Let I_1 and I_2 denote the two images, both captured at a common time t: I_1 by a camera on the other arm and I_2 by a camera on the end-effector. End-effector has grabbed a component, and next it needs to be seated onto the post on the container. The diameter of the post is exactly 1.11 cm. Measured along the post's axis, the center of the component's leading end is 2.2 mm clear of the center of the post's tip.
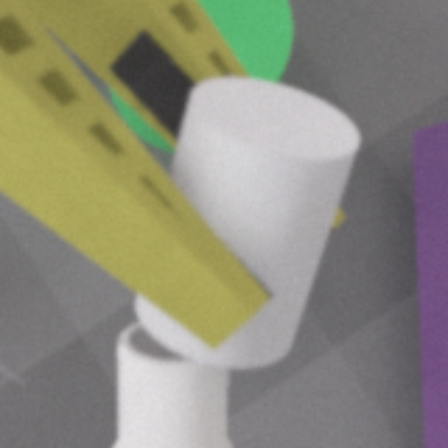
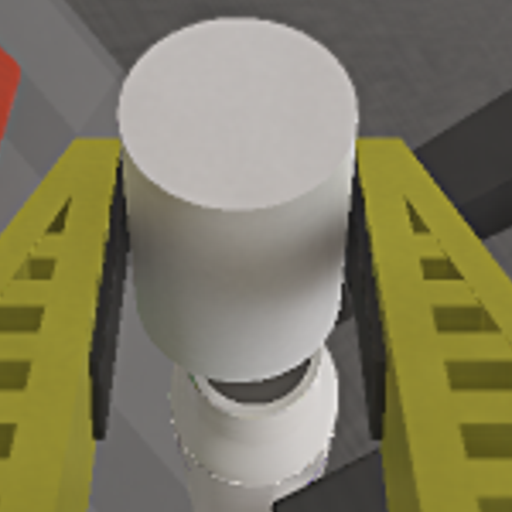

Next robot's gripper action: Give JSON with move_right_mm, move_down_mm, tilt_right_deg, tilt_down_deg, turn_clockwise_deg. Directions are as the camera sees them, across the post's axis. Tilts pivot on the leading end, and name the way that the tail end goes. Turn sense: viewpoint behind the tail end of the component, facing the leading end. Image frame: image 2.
{"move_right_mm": 1.3, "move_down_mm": 3.9, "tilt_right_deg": 0, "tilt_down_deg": 15, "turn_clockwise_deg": 0}

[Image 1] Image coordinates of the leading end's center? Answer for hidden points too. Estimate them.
[213, 321]

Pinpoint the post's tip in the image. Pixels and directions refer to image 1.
[173, 339]

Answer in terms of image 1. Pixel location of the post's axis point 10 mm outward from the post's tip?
[173, 248]

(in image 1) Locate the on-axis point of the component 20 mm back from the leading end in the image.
[266, 147]

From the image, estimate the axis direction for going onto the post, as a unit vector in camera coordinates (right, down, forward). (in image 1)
[0.00, 0.93, 0.37]

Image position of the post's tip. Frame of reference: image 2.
[254, 345]

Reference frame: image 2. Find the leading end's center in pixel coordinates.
[237, 289]

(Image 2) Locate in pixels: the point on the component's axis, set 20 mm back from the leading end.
[237, 137]

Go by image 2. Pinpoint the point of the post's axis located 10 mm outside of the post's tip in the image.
[254, 312]

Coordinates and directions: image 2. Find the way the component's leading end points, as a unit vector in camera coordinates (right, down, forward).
[0.00, 0.68, 0.73]

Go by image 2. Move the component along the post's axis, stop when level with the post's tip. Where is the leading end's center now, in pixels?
[238, 296]

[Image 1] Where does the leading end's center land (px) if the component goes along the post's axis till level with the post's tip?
[213, 341]
